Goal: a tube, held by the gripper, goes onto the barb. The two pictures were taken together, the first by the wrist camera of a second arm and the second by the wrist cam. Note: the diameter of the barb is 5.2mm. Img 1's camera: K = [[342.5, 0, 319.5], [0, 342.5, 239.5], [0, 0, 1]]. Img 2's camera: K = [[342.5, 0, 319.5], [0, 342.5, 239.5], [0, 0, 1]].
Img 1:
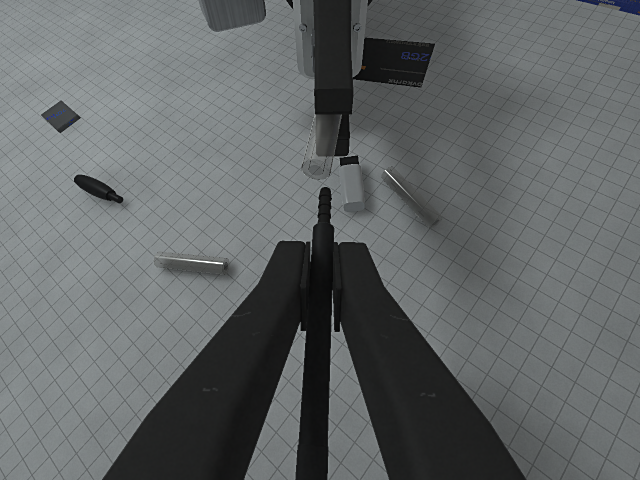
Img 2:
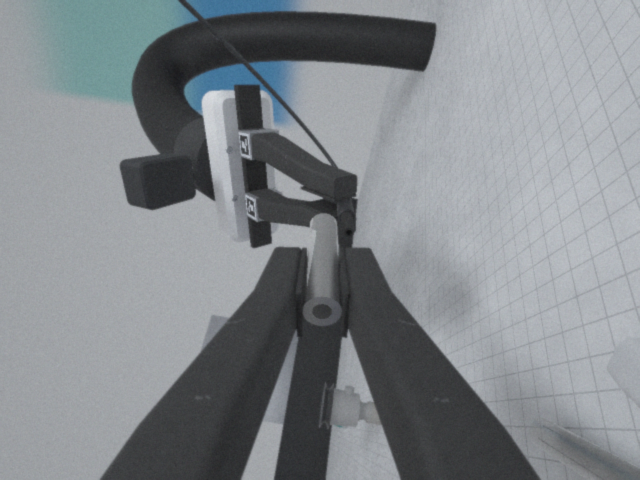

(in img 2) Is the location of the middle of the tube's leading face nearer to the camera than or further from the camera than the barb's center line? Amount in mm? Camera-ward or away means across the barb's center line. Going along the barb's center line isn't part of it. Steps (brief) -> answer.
Img 2: leading end at (323, 225), barb at (349, 232)
Img 1: leading end at (316, 170), barb at (325, 190)
Let g be the gap along the axis, d the offset away from img 2's camera, and s the offset to the right in img 2
s ≈ -10.1 mm
In img 2 it looks -4.7 mm out along the axis: 0.41 g + 0.91 d + 0.08 s = -4.7
In img 1 it looks 7.1 mm out along the axis: 0.78 g - 0.04 d - 0.62 s = 7.1
Solving: g = 0.8 mm, d = -4.7 mm
Answer: Nearer, 4.7 mm

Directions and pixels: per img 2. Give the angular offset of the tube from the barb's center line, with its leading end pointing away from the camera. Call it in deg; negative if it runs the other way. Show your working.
If it were straight, the tube would be seen about 22° from end-on
It's seen about 29° from end-on
Its tail end leans 29 - 22 = 7° further from the camera, so its leading end points nearer to the camera
Answer: -7

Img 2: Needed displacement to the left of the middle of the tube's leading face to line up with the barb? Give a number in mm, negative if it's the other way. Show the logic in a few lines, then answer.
Leading end at (323, 225), barb at (349, 232)
Gap along the axis ≈ 0.8 mm
Pushed straight on, it lands at (323, 224)
Its miss has a component of 24.7 px to the left
Scale that way ≈ 2.45 px/mm
Offset = 24.7 / 2.45 = 10.1 mm
Answer: -10.1

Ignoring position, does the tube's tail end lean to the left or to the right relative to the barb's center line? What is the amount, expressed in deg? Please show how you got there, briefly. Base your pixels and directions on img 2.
Leading end at (323, 225)
30 mm back along its center line: (322, 269)
If it were straight, that would be at (323, 260)
The difference has a component of 1.6 px to the left
At about 3.05 px/mm, that's 1.6 / 3.05 = 0.5 mm
Its tail end leans asin(0.5 / 30) = 1° that way, so its leading end points to the right
Answer: Left, 1°
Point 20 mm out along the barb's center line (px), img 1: (327, 153)
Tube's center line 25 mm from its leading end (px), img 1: (326, 123)
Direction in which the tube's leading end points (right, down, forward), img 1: [-0.16, 0.85, -0.49]
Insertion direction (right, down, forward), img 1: [-0.05, 0.86, -0.51]
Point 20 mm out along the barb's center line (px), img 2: (352, 255)
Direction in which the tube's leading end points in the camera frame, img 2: [0.02, -0.52, 0.85]
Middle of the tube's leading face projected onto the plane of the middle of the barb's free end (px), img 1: (315, 171)
